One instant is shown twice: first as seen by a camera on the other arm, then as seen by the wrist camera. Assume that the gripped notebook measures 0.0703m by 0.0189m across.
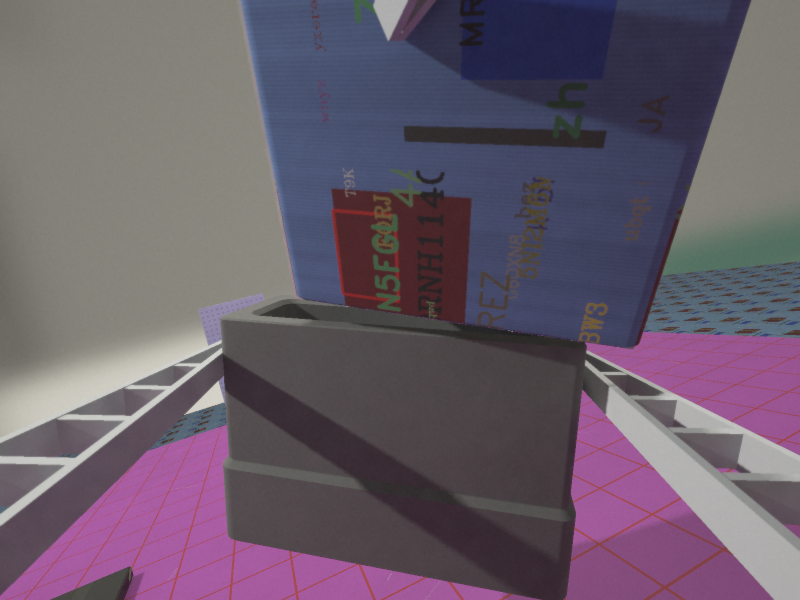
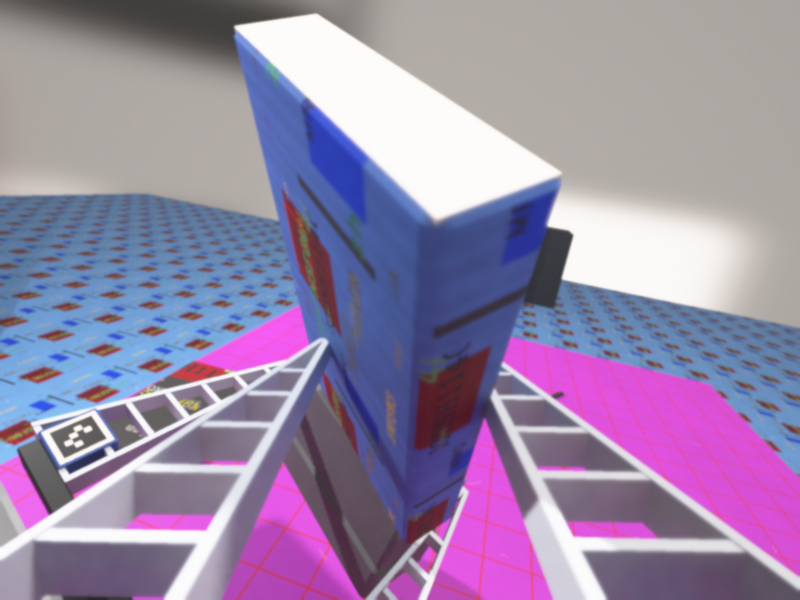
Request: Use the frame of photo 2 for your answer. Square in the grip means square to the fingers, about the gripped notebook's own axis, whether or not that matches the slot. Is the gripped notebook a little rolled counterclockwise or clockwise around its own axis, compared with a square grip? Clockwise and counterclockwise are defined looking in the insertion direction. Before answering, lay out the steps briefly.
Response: Across its tip, its midline runs from [357, 450] to [398, 427]
Square in the fingers, that would run from [354, 438] to [401, 439]
So it's rolled about 31° counterclockwise
Answer: Counterclockwise
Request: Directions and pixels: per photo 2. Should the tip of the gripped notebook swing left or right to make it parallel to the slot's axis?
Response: Left
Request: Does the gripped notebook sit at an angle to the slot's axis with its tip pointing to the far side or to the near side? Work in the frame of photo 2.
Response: Far side
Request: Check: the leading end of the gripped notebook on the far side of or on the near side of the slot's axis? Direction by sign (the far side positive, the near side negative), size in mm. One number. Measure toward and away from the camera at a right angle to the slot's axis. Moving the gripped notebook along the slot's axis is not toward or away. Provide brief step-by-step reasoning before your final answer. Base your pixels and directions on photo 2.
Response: Photo 2: tip at [378, 438], slot at [373, 412]
Photo 1: tip at [456, 300], slot at [401, 315]
Let g be the gap along the axis, d the offset away from photo 2's camera, and s the offset to the right in photo 2
s ≈ 5.2 mm
In photo 2 it looks -7.9 mm out along the axis: 0.68 g + 0.73 d - 0.02 s = -7.9
In photo 1 it looks 3.5 mm out along the axis: 0.97 g + 0.21 d + 0.1 s = 3.5
Solving: g = 6.7 mm, d = -17.0 mm
Answer: -17.0
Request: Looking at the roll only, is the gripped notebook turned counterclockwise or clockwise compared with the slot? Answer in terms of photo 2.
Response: Clockwise
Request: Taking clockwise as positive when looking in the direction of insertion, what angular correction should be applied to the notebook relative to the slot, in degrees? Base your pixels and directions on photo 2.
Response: -6°
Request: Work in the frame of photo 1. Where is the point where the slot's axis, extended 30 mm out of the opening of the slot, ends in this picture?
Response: [403, 191]
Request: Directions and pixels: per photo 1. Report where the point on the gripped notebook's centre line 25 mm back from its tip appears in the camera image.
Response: [460, 187]
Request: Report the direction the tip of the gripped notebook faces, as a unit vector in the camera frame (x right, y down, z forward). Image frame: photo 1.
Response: [0.04, 0.85, 0.53]
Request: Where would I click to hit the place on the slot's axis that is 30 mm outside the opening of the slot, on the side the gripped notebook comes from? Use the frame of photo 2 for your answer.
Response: [394, 358]
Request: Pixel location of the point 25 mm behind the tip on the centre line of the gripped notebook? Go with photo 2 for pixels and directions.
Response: [376, 404]
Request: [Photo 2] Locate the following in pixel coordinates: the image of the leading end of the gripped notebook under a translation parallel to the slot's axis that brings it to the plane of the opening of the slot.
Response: [373, 450]
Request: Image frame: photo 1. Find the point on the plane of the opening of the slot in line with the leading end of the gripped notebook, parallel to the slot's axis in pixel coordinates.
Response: [454, 329]
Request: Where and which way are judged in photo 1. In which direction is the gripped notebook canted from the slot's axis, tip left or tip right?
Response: Right
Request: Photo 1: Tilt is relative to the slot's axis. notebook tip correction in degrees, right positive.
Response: -2
